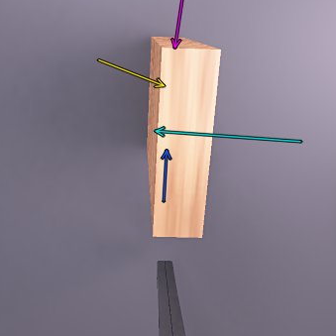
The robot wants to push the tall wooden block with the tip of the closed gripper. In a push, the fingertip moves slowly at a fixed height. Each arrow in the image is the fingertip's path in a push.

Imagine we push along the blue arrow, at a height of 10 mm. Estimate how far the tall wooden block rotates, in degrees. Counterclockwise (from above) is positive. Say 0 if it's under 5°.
0
